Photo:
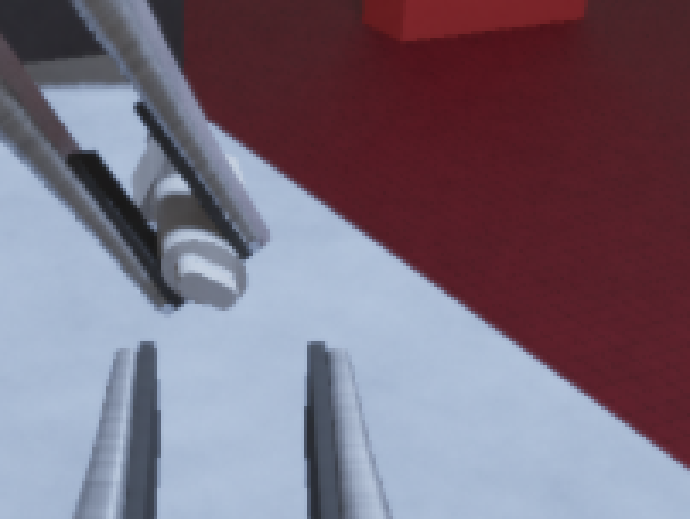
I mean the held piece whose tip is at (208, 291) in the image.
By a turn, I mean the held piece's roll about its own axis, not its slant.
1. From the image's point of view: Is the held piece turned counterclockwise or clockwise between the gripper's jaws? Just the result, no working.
Counterclockwise

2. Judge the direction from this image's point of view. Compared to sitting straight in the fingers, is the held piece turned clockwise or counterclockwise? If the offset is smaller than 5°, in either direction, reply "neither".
Counterclockwise

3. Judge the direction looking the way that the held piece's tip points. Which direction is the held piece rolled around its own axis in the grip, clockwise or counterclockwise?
Clockwise
